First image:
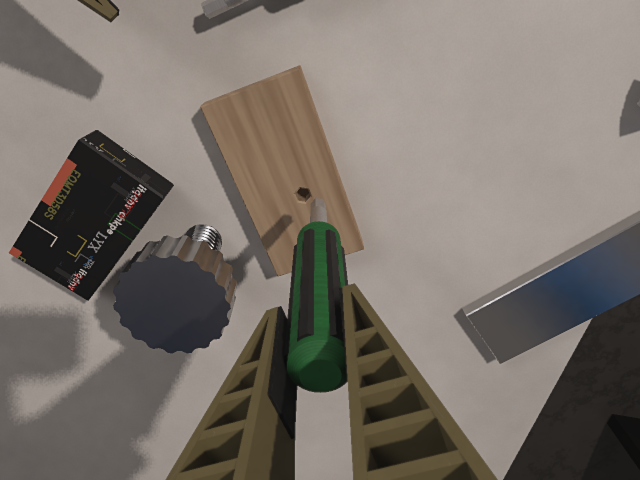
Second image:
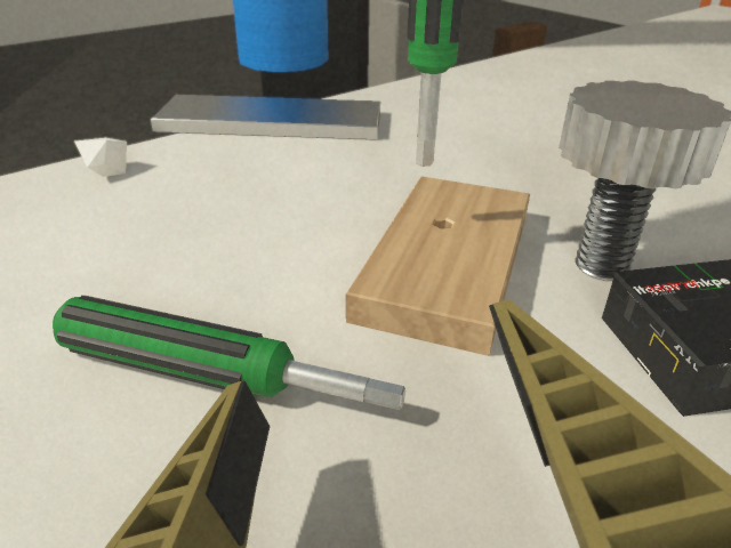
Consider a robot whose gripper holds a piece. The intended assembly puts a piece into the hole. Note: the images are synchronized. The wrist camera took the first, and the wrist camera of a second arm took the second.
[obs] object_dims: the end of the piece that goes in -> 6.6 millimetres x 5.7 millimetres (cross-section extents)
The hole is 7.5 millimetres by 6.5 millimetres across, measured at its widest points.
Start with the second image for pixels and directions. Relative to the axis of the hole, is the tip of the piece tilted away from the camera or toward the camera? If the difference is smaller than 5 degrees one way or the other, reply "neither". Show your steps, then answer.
If it were straight, the piece would be seen about 66° from end-on
It's seen about 66° from end-on
Its back end leans 66 - 66 = 0°
So: neither
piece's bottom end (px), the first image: (318, 204)
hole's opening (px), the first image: (302, 195)
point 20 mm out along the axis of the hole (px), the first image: (301, 211)
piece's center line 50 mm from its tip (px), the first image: (319, 259)
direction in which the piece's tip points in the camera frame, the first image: [0.01, -0.44, 0.90]
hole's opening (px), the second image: (443, 223)
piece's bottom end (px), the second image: (424, 163)
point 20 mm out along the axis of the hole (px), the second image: (448, 174)
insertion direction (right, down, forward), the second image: [-0.01, 0.82, 0.57]
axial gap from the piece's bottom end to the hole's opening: 23.9 mm
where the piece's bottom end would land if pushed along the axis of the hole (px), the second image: (420, 221)
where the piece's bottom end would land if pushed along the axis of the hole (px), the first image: (318, 185)
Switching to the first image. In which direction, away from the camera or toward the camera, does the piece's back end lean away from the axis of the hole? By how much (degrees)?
0 degrees
